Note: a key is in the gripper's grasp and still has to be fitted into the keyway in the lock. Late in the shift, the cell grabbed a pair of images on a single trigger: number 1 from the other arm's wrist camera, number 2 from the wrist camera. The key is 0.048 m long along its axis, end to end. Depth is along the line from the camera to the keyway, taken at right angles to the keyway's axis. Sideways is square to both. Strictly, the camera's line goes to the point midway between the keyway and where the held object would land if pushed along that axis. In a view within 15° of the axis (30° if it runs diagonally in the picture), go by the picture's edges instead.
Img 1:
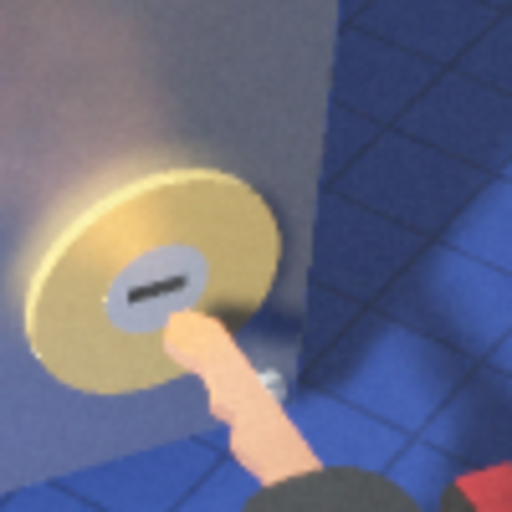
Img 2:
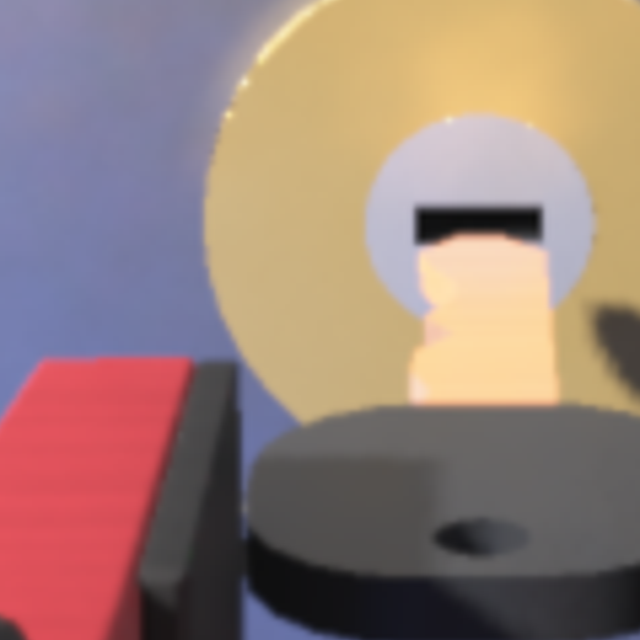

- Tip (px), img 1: [177, 318]
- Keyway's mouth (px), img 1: [157, 289]
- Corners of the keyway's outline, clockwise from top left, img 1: [128, 289], [186, 273], [185, 288], [127, 304]
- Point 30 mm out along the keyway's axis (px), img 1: [278, 462]
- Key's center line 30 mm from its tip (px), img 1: [302, 496]
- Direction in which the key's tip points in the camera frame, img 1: [-0.39, -0.58, 0.71]
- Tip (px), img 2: [479, 253]
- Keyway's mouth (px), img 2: [479, 224]
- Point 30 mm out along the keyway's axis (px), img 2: [480, 405]
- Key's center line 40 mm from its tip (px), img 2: [481, 533]
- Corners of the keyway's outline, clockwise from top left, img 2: [414, 206], [544, 205], [544, 243], [415, 244]
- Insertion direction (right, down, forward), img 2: [-0.01, -0.17, 0.98]
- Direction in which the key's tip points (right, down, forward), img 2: [-0.01, -0.17, 0.98]
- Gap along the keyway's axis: 0.54 cm
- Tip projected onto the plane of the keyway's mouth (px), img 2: [479, 225]
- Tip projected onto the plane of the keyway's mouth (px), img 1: [157, 289]
